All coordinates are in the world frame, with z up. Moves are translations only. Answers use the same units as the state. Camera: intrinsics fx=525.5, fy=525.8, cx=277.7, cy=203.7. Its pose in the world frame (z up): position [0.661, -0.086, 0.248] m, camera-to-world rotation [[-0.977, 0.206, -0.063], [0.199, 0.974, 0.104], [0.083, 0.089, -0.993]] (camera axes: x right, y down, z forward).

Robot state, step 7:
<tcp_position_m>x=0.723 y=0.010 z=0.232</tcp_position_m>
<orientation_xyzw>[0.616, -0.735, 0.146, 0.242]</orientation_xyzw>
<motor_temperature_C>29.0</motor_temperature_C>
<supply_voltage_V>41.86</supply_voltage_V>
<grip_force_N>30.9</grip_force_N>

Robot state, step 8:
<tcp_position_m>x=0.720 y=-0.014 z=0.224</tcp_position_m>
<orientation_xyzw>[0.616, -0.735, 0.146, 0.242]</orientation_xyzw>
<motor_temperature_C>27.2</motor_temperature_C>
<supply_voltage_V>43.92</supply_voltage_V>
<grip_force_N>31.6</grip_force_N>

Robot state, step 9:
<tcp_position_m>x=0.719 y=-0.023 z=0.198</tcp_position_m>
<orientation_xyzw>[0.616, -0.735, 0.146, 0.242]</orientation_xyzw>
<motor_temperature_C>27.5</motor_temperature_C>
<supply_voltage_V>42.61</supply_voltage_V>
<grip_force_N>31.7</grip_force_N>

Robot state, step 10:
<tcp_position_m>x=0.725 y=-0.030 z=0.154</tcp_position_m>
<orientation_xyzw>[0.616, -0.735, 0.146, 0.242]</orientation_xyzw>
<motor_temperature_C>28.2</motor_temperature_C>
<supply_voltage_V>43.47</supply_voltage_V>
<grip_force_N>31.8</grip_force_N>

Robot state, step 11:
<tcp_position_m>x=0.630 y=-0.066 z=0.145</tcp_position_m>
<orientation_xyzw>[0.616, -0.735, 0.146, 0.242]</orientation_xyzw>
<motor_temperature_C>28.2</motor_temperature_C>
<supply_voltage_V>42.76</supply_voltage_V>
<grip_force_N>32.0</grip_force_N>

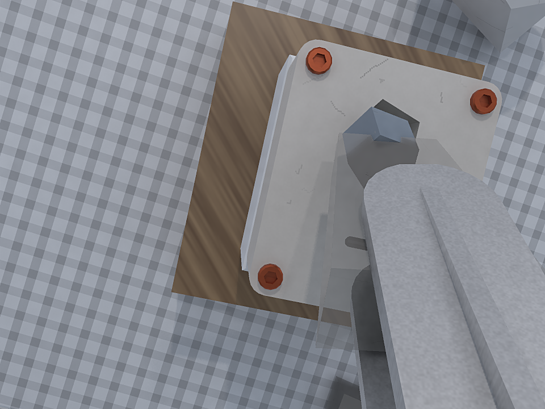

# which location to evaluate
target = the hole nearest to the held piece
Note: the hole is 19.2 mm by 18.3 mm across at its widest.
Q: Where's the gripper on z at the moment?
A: 0.145
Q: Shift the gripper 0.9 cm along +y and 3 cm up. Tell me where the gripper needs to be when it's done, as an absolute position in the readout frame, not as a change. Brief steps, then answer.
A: Now at x=0.630 y=-0.066 z=0.145
Move by x=0.000 y=0.009 z=0.030
x: 0.630 + 0.000 = 0.630
y: -0.066 + 0.009 = -0.057
z: 0.145 + 0.030 = 0.175
Answer: x=0.630 y=-0.057 z=0.175
